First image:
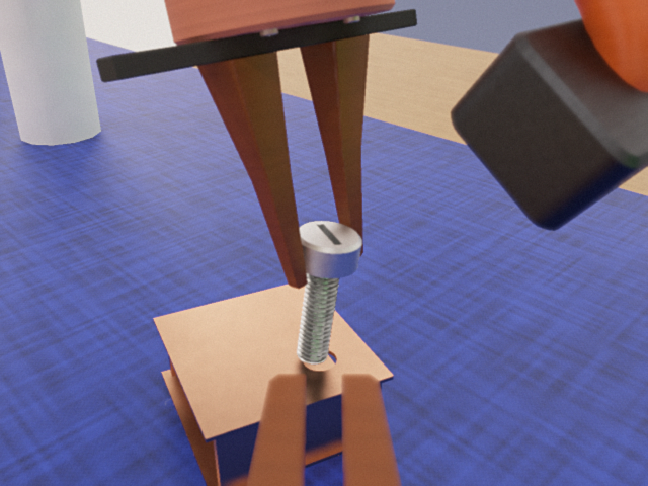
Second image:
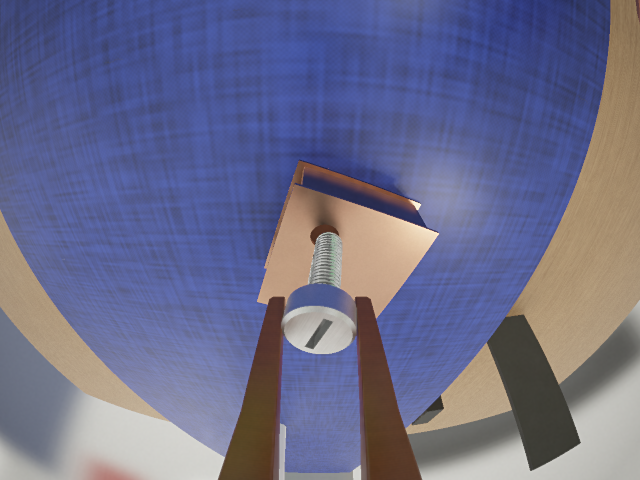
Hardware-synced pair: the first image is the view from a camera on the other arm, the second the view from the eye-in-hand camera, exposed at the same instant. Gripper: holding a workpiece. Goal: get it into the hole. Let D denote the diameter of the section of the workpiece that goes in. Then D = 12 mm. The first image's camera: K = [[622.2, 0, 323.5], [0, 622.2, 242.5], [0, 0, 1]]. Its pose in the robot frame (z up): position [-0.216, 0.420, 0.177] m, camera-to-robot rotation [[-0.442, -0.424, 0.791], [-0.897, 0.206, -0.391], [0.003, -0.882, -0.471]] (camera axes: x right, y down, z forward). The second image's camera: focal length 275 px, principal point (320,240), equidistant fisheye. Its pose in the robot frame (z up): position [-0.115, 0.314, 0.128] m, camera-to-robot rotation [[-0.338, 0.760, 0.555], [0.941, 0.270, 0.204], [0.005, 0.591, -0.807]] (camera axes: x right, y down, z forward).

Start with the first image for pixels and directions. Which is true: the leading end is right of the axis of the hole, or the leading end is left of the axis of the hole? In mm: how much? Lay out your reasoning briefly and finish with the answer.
Leading end at (312,355), hole at (319,359)
Gap along the axis ≈ 1.8 mm
Pushed straight in, it lands at (312,359)
Its miss has a component of 7.7 px left
Scale that way ≈ 2.68 px/mm
Offset = 7.7 / 2.68 = 2.9 mm
So: Left, 2.9 mm
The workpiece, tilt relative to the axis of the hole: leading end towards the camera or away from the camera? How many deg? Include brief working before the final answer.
If it were straight, the workpiece would be seen about 52° from end-on
It's seen about 53° from end-on
Its back end leans 53 - 52 = 1° away from the camera, so its leading end points towards the camera
So: Towards, 1°
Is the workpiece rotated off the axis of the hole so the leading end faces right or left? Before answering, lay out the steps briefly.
Leading end at (312,355)
50 mm back along its center line: (328,235)
If it were straight, that would be at (311,236)
The difference has a component of 17.7 px right
At about 2.99 px/mm, that's 17.7 / 2.99 = 5.9 mm
Its back end leans asin(5.9 / 50) = 7° that way, so its leading end points left
So: Left
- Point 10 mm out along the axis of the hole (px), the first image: (319,337)
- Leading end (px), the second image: (329,243)
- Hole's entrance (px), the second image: (324,236)
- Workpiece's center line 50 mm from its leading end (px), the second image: (318,333)
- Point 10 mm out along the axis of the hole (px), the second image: (325,250)
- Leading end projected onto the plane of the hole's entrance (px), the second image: (329,240)
